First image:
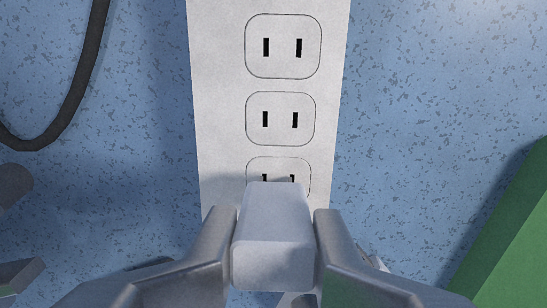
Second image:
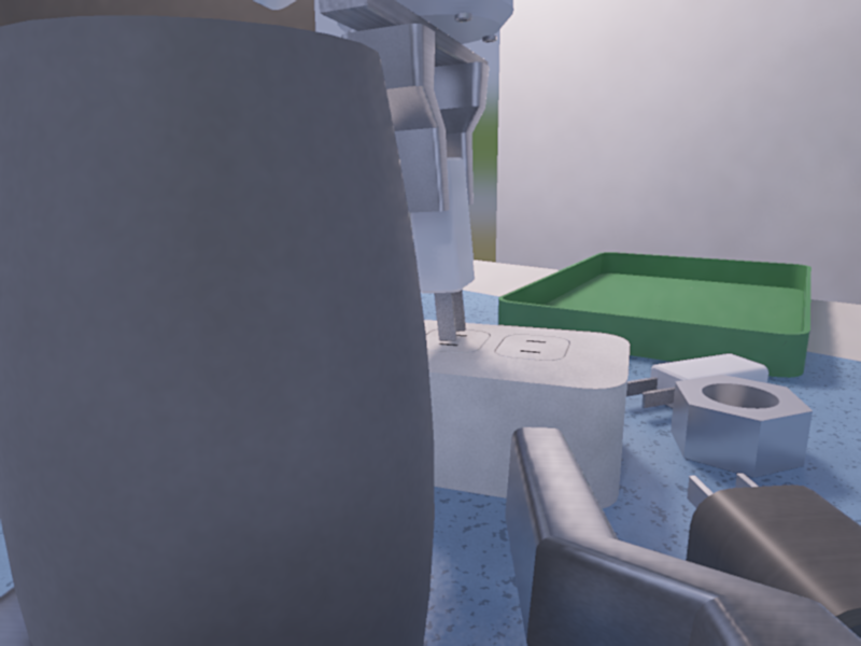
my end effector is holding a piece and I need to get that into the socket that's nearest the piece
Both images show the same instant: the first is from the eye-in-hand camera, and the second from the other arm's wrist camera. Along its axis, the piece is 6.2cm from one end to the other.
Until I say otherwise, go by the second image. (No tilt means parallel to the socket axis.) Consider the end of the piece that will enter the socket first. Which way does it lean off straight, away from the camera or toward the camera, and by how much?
Toward the camera, 2°
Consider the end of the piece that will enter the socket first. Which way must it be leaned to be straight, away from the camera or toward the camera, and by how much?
Away from the camera, 2°
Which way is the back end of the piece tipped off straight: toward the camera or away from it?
The back end is tipped away from the camera.
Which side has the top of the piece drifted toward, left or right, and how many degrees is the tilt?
Left, 6°
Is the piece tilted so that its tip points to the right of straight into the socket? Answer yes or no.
yes
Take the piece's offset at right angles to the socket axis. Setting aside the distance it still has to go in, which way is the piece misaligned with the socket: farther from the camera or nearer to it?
Nearer
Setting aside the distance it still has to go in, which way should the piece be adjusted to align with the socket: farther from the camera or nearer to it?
Farther
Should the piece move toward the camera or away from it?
away
